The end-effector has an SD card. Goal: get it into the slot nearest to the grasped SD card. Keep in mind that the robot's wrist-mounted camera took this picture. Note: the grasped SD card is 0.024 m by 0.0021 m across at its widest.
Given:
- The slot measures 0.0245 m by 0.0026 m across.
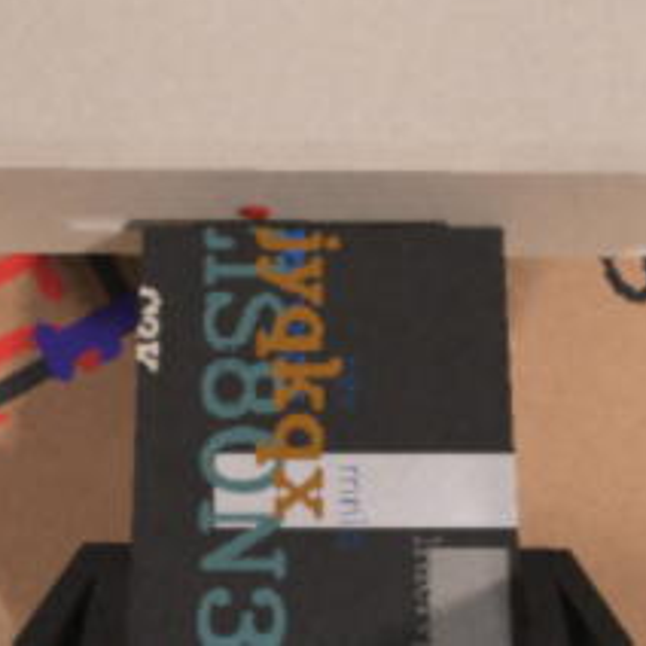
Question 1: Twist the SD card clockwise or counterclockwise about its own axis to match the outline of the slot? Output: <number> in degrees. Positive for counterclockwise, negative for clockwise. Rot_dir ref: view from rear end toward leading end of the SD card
0
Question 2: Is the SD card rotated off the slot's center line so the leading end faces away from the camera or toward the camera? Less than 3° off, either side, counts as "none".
away
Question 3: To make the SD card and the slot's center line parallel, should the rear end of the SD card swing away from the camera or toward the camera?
away
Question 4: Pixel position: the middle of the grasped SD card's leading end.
(322, 231)
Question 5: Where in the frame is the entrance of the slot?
(256, 225)
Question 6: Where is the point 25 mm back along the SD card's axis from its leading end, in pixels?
(325, 618)
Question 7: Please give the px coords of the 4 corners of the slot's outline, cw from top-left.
(72, 219), (440, 222), (439, 232), (76, 228)
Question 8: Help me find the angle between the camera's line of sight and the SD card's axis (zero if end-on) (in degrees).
69°
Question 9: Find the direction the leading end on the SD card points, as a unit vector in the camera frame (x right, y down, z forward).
[0.01, -0.86, 0.51]
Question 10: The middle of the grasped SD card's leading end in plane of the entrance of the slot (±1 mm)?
yes
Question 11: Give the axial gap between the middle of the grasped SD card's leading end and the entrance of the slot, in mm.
0.4 mm
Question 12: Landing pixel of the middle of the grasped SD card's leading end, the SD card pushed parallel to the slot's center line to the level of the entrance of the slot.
(322, 225)
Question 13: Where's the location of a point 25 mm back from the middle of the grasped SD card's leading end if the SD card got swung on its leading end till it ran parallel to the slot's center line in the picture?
(320, 626)
